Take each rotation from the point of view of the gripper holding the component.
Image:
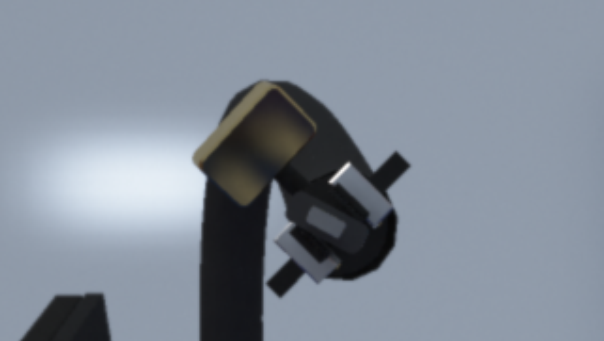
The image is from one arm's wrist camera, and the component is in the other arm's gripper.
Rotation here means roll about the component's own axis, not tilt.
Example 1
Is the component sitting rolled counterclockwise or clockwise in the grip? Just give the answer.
clockwise
